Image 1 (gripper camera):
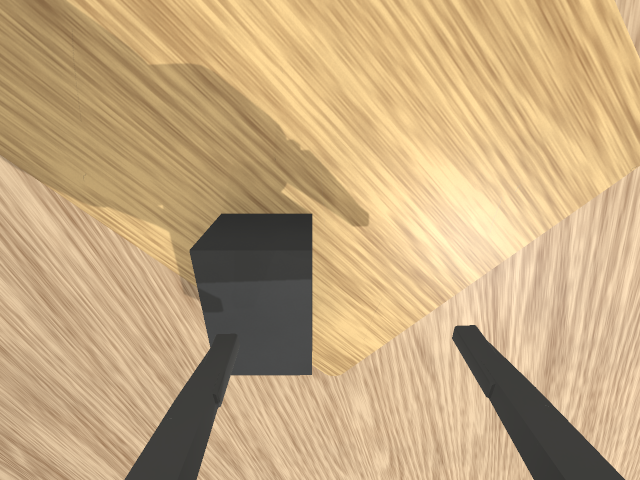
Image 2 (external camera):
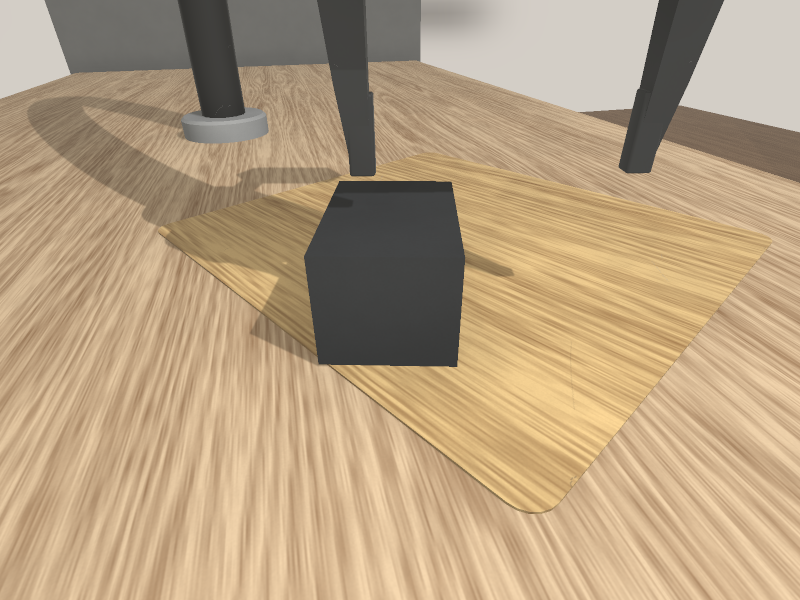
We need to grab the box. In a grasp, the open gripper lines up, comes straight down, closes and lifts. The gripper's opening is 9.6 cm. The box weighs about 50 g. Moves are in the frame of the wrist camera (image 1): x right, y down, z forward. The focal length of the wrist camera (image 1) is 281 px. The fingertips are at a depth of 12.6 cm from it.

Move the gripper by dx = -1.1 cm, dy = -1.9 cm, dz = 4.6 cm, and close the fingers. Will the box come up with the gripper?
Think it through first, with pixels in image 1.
Open fingertips: (242, 281) and (399, 276)
Their height above the table: 1.2 cm
Way in: a finger hits the box at (207, 316).
Answer: No
